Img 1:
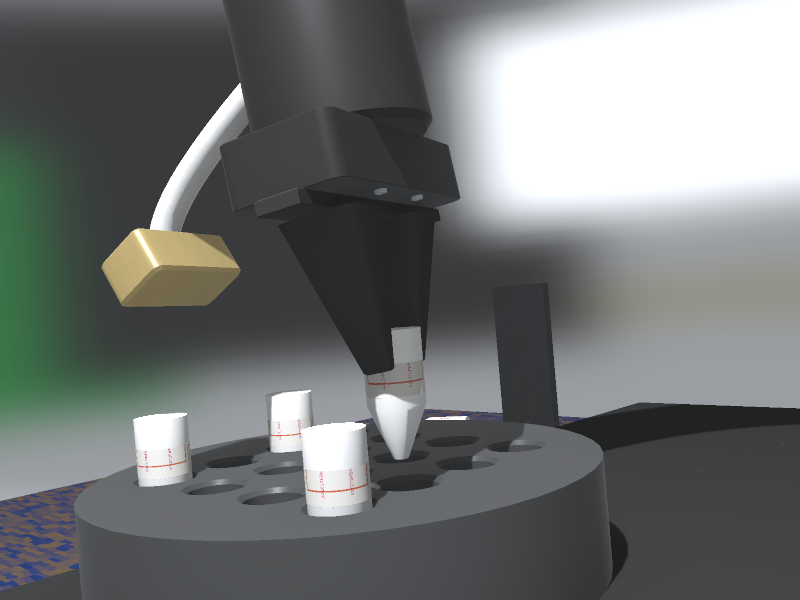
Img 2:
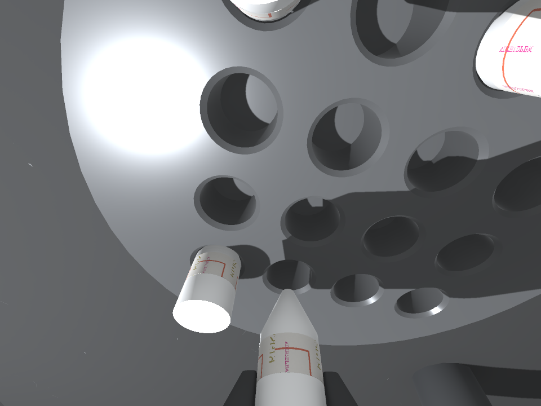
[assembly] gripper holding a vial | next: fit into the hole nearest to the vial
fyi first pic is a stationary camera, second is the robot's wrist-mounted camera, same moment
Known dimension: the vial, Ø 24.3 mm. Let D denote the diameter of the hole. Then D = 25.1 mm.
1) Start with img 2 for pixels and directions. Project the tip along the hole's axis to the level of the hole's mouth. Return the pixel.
(287,276)

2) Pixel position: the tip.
(287,292)

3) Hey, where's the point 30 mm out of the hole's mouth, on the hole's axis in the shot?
(290,335)

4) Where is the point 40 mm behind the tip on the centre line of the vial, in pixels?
(290,389)

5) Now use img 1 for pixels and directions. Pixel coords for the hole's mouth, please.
(408,482)

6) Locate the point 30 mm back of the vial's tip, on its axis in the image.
(395,384)

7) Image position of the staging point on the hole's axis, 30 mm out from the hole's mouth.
(402,409)

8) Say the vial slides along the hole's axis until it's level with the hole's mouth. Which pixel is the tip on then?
(403,482)

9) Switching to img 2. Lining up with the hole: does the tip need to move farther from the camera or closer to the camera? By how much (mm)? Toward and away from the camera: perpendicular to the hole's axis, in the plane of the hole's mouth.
Farther, 1.9 mm

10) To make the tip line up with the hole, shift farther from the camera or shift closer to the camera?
Farther

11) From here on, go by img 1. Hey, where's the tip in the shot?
(401,458)

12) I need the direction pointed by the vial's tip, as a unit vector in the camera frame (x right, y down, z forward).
[0.08, 1.00, 0.01]

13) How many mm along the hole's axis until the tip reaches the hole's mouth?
10.2 mm

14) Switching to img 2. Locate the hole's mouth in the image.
(289,278)
